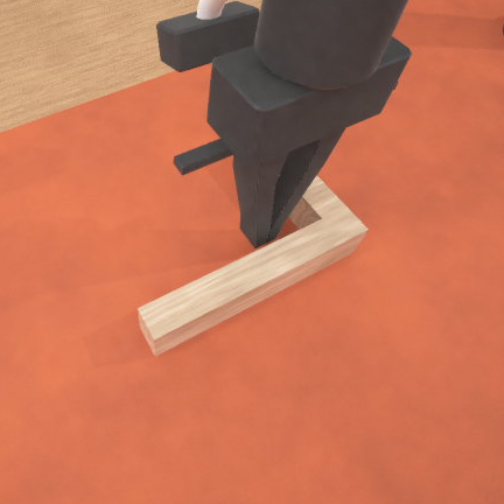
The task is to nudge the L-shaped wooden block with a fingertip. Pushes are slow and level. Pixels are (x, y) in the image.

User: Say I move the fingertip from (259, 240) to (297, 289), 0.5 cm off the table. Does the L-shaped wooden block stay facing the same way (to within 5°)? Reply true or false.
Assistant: true

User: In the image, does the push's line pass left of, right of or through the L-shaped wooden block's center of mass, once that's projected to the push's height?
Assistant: Through it

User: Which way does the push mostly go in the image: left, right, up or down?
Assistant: down
